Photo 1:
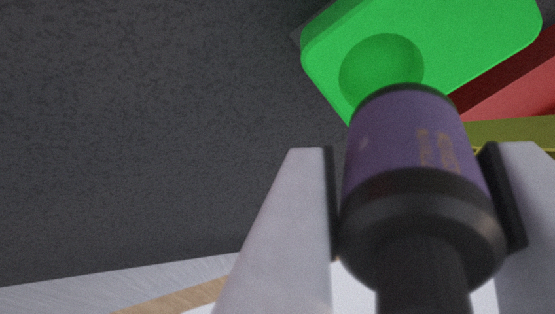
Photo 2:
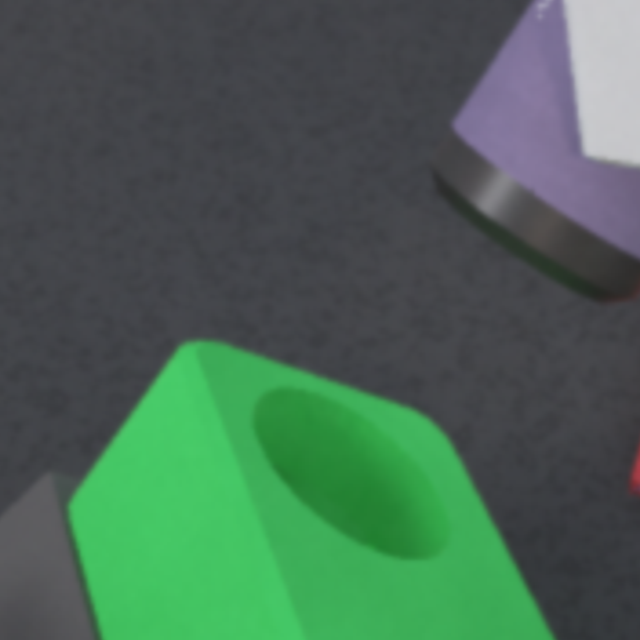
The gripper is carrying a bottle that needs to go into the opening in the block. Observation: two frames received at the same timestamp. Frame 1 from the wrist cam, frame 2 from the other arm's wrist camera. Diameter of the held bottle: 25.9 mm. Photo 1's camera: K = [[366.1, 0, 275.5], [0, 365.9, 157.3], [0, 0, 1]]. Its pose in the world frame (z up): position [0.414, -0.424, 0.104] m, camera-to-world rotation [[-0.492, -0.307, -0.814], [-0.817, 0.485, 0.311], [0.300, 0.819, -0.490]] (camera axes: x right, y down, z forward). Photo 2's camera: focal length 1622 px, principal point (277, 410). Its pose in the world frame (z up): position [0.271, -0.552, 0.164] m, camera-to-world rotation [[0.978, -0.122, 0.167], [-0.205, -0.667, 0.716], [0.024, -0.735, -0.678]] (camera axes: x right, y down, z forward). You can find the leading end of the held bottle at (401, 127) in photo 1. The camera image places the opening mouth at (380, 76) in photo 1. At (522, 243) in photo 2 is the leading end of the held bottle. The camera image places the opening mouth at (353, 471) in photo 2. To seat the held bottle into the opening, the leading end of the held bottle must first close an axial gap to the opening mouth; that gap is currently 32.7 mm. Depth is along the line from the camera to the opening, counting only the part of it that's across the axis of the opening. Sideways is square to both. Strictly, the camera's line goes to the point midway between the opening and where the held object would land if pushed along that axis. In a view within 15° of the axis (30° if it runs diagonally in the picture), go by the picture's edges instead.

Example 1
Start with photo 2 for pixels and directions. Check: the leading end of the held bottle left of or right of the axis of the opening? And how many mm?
1.4 mm left
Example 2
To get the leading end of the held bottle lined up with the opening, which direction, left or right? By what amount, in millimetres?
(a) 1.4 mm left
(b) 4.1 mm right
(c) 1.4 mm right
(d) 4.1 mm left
c
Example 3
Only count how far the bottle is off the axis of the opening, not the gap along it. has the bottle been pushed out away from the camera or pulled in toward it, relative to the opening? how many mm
pushed out away from the camera, 0.7 mm
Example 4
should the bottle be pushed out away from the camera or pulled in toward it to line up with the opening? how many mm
pulled in toward the camera, 0.7 mm
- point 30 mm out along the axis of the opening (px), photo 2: (515, 272)
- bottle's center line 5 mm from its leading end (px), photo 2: (549, 203)
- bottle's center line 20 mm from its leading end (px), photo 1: (407, 177)
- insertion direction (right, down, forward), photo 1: [0.05, -0.54, 0.84]
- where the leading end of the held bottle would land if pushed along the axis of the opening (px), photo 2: (345, 461)
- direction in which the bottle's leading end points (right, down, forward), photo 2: [-0.53, 0.80, 0.30]
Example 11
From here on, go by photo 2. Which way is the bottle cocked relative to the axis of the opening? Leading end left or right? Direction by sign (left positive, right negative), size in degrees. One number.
-4
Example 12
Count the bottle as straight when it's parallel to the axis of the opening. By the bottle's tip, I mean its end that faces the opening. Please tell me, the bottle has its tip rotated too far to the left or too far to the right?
Too far to the right.
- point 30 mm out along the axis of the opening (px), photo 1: (403, 117)
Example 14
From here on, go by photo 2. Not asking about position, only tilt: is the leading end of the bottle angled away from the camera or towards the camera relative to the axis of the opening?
towards
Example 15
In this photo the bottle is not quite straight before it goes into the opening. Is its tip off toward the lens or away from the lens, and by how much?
Toward the lens, 9°
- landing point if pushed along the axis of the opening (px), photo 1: (377, 80)
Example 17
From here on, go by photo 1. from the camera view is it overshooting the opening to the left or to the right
to the left
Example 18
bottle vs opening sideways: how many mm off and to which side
1.4 mm, left
